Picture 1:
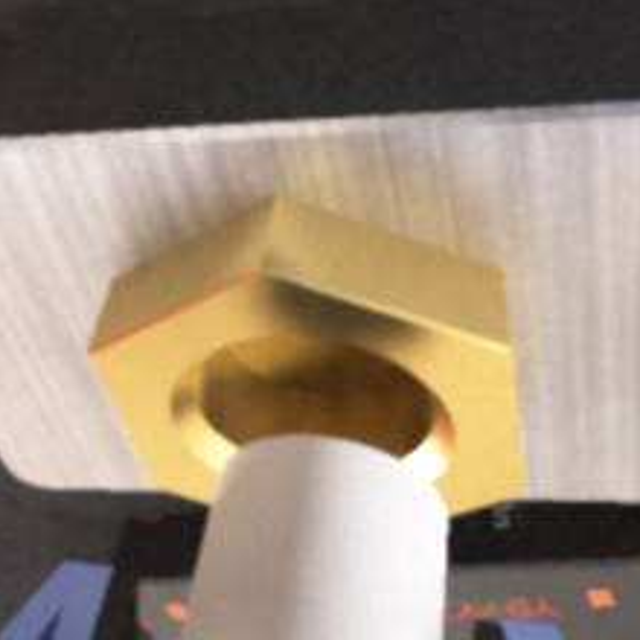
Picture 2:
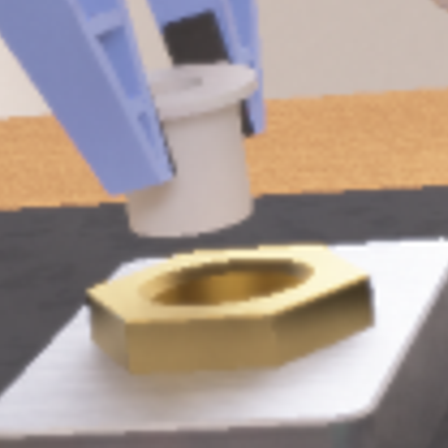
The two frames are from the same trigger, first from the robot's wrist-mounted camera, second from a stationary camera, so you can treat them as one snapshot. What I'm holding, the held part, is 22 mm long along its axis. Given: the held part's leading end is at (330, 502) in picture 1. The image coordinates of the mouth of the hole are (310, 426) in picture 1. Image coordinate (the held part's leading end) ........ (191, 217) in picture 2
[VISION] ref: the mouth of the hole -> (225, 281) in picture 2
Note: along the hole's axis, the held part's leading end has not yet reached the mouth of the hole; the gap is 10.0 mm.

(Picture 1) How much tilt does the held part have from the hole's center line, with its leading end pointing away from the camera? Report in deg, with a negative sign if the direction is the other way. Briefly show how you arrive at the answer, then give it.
If it were straight, the held part would be seen about 63° from end-on
It's seen about 63° from end-on
Its rear end leans 63 - 63 = 0°
Answer: 0
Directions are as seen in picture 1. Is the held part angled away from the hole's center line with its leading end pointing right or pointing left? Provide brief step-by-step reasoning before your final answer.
Leading end at (330, 502)
10 mm back along its center line: (311, 634)
If it were straight, that would be at (318, 635)
The difference has a component of 6.4 px left
At about 12.97 px/mm, that's 6.4 / 12.97 = 0.5 mm
Its rear end leans asin(0.5 / 10) = 3° that way, so its leading end points right
Answer: right
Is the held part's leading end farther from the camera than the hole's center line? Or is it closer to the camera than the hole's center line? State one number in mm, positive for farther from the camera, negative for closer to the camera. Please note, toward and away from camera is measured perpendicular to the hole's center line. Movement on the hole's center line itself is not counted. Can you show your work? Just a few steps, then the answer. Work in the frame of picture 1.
Picture 1: leading end at (330, 502), hole at (310, 426)
Picture 2: leading end at (191, 217), hole at (225, 281)
Let g be the gap along the axis, d the offset away from picture 1's camera, and s the offset to the right in picture 1
s ≈ 2.6 mm
In picture 1 it looks 5.5 mm out along the axis: 0.86 g + 0.5 d - 0.01 s = 5.5
In picture 2 it looks -4.1 mm across the axis (right is positive): 0.89 d + 0.46 s = -4.1
Solving: g = 9.9 mm, d = -6.0 mm
Answer: -6.0
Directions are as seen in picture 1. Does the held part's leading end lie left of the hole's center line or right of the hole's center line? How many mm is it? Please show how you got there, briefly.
Leading end at (330, 502), hole at (310, 426)
Gap along the axis ≈ 10.0 mm
Pushed straight in, it lands at (340, 395)
Its miss has a component of 27.1 px right
Scale that way ≈ 10.28 px/mm
Offset = 27.1 / 10.28 = 2.6 mm
Answer: right, 2.6 mm
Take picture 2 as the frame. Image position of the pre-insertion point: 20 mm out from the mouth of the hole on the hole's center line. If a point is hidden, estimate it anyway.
(210, 160)
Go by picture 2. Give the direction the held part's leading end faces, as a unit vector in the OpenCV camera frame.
[0.19, 0.94, 0.27]
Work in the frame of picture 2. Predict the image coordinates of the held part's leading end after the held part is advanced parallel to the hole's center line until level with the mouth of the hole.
(199, 276)
